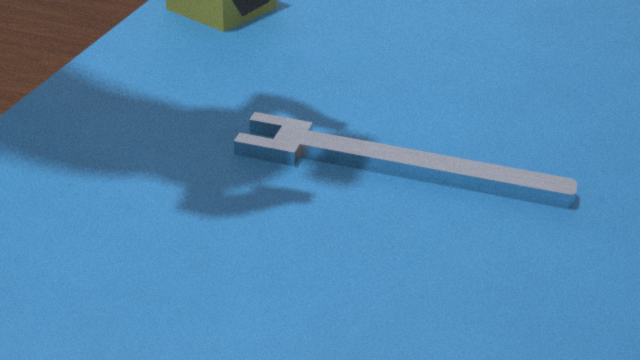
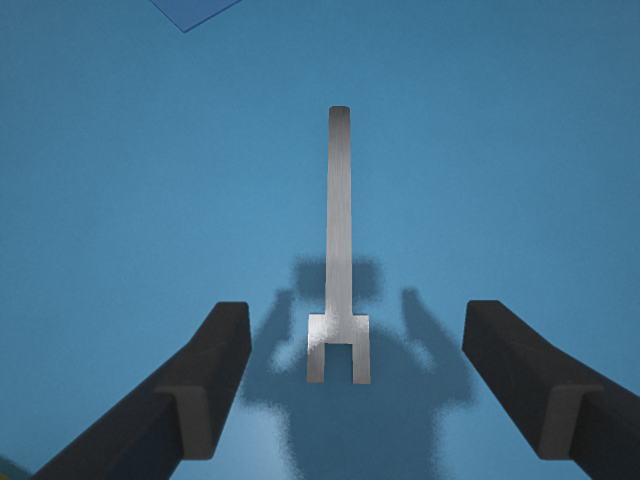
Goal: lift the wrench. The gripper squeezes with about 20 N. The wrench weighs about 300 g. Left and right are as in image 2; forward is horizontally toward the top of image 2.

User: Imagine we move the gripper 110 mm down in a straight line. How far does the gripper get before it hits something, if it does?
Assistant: About 105 mm
